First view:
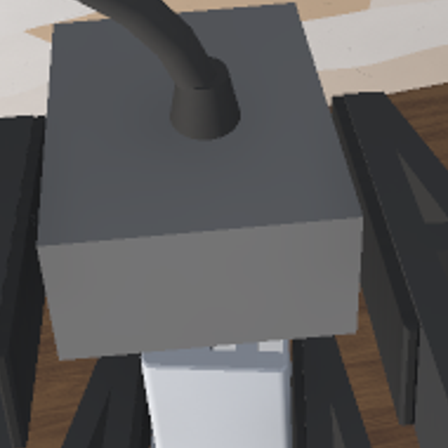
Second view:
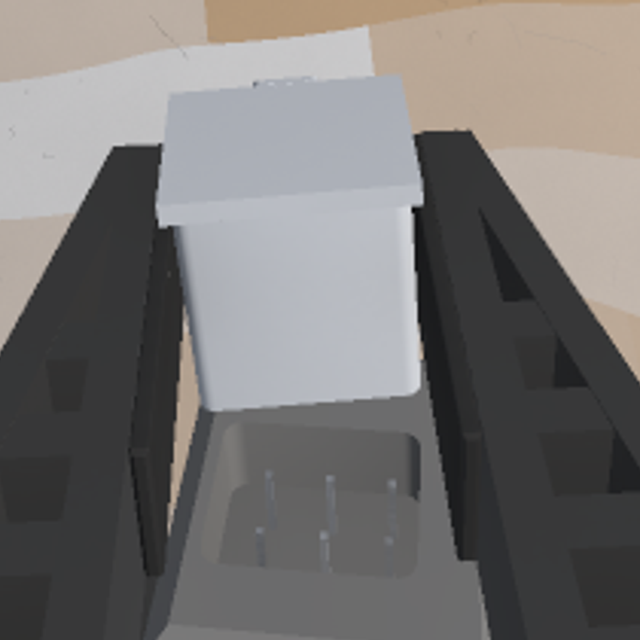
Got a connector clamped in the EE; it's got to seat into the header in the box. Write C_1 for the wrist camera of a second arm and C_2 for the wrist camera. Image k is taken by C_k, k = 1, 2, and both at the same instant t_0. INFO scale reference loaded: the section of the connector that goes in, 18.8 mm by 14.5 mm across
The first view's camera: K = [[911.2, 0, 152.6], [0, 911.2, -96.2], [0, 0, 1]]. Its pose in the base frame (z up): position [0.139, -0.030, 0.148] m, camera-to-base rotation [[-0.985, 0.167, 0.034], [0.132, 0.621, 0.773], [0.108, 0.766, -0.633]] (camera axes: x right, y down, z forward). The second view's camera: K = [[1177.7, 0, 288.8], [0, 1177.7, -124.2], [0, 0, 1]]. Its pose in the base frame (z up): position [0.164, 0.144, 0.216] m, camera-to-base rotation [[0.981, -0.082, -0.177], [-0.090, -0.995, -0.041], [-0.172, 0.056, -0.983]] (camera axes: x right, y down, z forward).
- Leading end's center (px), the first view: (215, 317)
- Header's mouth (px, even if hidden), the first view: (212, 238)
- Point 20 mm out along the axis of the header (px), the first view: (218, 342)
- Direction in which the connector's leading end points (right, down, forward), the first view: [-0.10, -0.86, -0.49]
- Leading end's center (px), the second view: (307, 340)
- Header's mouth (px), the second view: (314, 494)
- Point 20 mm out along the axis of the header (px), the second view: (303, 334)
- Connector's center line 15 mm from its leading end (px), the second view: (294, 206)
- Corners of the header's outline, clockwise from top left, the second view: (226, 420), (421, 433), (417, 580), (196, 562)
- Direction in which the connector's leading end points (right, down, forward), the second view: [0.08, 0.91, 0.40]
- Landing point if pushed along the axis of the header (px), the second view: (316, 477)
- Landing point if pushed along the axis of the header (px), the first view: (210, 226)
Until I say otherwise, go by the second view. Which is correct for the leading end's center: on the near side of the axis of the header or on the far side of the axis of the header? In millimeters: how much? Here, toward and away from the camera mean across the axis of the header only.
Far side, 2 mm
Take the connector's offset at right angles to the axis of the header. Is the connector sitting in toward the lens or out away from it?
out
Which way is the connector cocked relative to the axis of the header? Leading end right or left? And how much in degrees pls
Right, 1.5 degrees
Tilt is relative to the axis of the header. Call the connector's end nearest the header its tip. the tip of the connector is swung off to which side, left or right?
right
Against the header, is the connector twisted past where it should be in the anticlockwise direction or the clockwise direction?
anticlockwise
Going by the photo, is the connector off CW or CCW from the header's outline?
It's off 8.7° CCW.
